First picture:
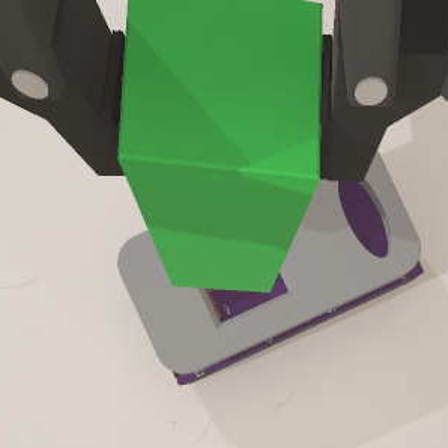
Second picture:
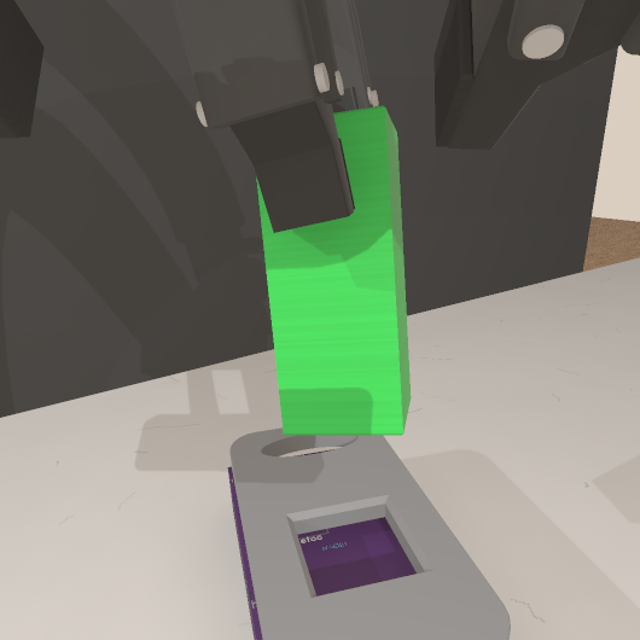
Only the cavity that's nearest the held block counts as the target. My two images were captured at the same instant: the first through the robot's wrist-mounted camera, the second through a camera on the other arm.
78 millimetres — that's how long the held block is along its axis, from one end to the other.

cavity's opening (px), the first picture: [237, 272]
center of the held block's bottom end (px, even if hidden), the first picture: [223, 243]
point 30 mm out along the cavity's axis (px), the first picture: [226, 254]
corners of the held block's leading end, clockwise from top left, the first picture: [178, 194], [270, 203], [268, 291], [174, 285]
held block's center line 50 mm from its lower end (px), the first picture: [224, 164]
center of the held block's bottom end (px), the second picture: [351, 416]
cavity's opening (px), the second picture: [354, 540]
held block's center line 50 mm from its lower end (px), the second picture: [338, 238]
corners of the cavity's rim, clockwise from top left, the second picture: [292, 516], [385, 499], [425, 566], [316, 591]
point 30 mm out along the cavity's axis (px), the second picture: [353, 459]
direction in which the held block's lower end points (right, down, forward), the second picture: [0.09, 0.97, 0.21]
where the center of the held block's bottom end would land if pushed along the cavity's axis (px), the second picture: [353, 536]
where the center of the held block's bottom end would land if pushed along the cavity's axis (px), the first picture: [241, 271]

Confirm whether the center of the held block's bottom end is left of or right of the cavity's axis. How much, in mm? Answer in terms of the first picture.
right, 1.5 mm

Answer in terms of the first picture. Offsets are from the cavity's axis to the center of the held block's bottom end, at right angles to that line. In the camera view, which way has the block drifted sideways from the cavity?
To the right

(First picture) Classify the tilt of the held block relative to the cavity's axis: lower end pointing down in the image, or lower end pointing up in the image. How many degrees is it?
down, 4.7 degrees

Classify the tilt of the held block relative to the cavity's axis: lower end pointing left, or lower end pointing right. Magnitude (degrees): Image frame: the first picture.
left, 10.1 degrees

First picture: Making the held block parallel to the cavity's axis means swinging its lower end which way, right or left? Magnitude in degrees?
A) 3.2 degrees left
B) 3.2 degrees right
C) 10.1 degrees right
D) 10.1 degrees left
C

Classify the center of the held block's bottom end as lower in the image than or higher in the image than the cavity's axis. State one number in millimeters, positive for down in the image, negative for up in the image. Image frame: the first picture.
-0.4

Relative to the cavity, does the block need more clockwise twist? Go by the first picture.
No.

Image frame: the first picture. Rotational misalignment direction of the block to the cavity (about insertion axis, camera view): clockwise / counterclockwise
clockwise

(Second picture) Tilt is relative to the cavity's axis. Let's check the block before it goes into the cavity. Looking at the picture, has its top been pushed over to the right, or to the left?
Left

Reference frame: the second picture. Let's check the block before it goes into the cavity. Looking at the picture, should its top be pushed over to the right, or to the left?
Right

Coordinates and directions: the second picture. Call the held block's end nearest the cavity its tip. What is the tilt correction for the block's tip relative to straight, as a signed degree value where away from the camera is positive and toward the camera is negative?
+10.7°

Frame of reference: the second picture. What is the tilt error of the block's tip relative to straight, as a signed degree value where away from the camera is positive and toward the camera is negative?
-10.7°

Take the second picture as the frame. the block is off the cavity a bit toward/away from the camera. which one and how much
away, 1.6 mm

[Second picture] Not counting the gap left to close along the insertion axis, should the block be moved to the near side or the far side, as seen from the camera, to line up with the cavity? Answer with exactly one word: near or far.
near
